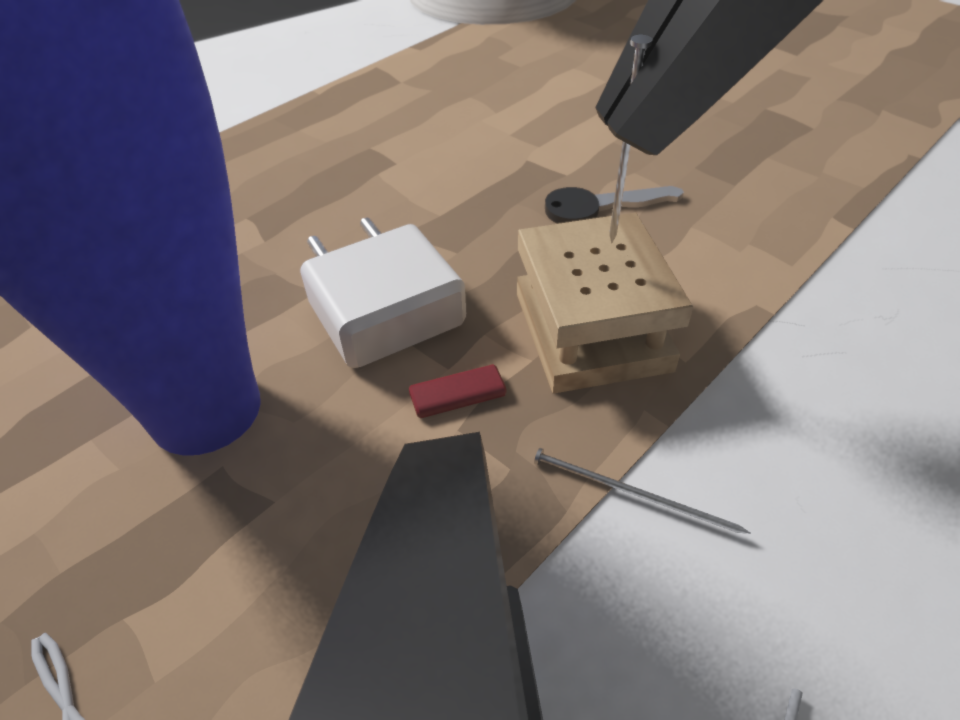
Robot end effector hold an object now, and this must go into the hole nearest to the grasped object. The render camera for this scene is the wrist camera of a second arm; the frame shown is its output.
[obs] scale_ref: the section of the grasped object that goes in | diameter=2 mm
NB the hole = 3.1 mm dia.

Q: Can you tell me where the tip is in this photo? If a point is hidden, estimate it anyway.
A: (611, 243)

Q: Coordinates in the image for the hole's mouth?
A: (604, 268)

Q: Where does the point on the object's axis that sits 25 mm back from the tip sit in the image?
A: (623, 160)

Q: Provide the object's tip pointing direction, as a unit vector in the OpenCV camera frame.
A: [0.02, 0.67, 0.74]

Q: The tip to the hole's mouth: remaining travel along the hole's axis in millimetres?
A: 8.0 mm

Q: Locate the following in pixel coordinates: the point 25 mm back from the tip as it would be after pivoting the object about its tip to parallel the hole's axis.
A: (623, 160)

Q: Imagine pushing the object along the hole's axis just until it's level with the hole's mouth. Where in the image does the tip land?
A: (608, 266)

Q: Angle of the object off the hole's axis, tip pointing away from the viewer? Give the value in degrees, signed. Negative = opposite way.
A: 0

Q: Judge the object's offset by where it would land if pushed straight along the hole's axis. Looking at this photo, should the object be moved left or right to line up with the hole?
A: It should be moved left.

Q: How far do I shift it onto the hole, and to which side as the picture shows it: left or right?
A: 1.0 mm to the left

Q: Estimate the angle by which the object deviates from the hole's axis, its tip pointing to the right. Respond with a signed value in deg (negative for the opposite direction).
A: 0

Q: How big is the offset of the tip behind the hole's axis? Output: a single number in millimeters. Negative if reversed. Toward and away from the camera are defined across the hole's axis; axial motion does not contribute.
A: +1.0

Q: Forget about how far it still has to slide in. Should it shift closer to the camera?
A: Yes
